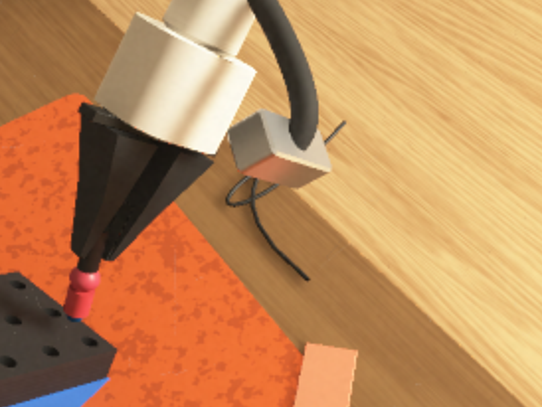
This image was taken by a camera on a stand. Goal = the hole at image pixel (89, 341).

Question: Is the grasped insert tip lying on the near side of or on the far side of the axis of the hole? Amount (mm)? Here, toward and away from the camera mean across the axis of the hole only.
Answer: Can't tell exactly from this view: somewhere between 8.0 mm to the near side and 3.0 mm to the far side. I'd look again from closer, or from another side.
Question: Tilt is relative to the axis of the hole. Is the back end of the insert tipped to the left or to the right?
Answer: left
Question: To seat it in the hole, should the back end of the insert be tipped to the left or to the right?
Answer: right
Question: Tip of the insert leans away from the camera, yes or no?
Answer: Yes
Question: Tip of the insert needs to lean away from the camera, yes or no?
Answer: No
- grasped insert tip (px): (73,318)
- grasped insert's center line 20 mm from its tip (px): (81,289)
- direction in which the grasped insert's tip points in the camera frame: [-0.28, 0.87, 0.42]
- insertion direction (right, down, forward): [-0.37, 0.89, 0.27]
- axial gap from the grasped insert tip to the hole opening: 11.3 mm
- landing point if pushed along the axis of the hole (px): (67,334)
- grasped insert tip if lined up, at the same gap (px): (96,325)
